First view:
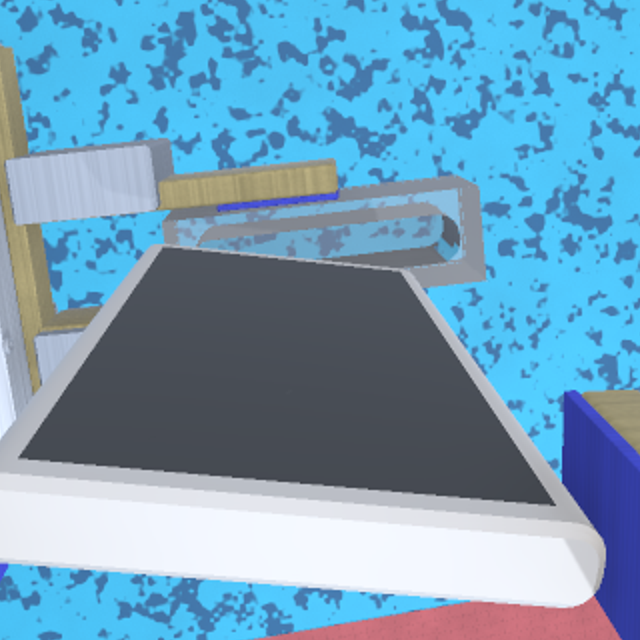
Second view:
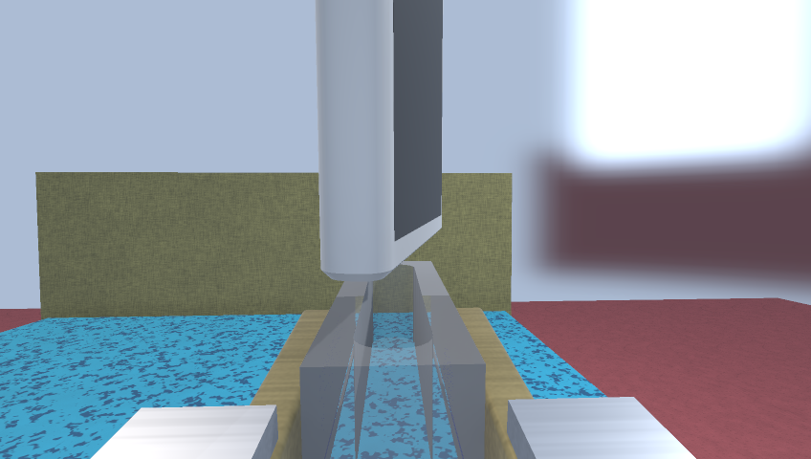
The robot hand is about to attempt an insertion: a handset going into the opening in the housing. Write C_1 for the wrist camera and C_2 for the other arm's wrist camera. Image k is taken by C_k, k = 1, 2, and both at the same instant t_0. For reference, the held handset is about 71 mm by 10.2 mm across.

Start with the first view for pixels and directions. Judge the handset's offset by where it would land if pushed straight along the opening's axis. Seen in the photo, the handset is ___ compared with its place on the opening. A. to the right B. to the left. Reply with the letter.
B
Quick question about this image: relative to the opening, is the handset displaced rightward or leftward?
It's displaced leftward.
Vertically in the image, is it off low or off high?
Low
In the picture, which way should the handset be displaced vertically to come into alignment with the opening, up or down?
Up
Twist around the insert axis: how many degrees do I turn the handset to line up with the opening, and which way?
13°, counterclockwise
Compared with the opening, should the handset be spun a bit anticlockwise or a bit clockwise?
anticlockwise
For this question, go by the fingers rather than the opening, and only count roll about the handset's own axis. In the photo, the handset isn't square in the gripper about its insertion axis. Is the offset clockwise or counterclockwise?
Clockwise
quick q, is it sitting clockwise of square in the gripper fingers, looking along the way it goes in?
yes
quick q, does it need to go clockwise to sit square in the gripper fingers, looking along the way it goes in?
no
